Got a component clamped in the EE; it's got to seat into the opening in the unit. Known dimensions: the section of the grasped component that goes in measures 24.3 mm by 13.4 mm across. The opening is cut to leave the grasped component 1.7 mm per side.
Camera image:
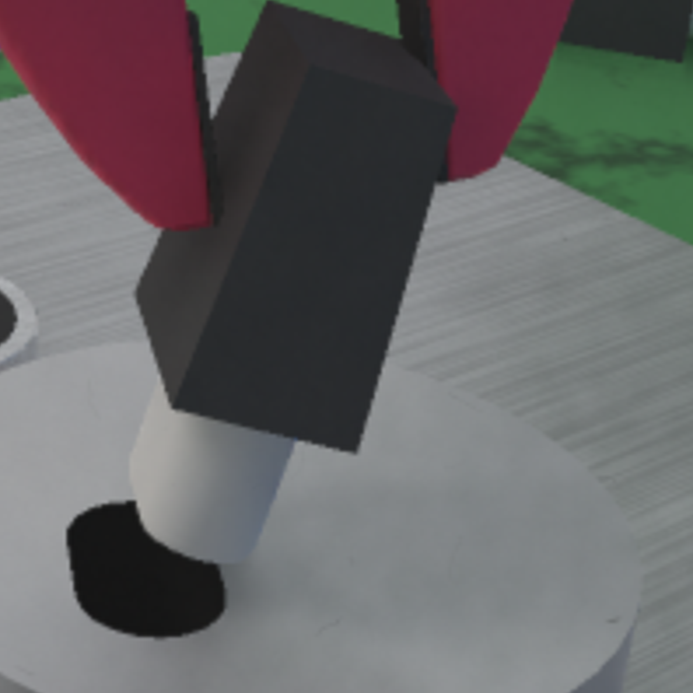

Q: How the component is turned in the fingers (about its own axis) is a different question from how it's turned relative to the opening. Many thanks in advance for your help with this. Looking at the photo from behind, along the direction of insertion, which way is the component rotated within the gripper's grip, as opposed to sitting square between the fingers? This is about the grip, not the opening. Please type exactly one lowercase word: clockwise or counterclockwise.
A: clockwise
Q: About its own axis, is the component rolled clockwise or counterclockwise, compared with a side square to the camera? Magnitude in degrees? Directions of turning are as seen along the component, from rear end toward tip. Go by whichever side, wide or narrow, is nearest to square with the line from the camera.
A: 18° counterclockwise
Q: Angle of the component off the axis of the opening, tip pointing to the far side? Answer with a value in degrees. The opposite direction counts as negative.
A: -6
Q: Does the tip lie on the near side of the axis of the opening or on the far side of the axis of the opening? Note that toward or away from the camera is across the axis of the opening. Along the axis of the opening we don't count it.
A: Far side
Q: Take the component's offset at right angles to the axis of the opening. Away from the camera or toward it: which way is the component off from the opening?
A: away
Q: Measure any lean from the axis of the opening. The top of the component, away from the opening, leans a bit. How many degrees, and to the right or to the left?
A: 13° to the right
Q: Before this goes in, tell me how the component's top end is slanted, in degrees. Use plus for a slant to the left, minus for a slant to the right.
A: -13°
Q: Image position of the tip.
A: [188, 510]
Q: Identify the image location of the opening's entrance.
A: [145, 566]
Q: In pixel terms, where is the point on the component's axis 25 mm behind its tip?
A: [261, 314]
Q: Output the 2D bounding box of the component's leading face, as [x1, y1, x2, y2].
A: [129, 461, 248, 563]
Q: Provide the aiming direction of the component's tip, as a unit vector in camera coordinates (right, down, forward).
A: [-0.33, 0.90, 0.29]
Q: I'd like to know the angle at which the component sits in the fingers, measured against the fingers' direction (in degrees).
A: 27
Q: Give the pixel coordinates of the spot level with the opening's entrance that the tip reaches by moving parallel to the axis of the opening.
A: [184, 549]
